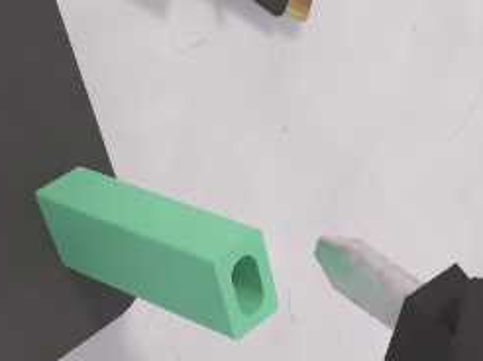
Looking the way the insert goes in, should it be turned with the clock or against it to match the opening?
Against it
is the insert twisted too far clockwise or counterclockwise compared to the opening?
clockwise
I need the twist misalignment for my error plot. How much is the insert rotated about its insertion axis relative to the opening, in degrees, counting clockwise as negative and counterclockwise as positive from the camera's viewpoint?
-9°
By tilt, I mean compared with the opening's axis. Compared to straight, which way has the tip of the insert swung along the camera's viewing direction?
Toward the camera
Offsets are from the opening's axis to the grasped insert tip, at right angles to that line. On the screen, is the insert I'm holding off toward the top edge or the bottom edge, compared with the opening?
top
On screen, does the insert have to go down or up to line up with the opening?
Down
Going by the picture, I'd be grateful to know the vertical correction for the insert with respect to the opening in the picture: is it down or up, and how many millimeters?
Down, 7.9 mm
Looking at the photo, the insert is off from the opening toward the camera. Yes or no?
No
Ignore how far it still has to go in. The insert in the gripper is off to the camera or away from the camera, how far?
Away from the camera, 7.7 mm.
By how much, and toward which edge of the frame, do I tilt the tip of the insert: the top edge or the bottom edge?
14° toward the bottom edge
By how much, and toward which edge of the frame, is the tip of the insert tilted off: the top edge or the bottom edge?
14° toward the top edge
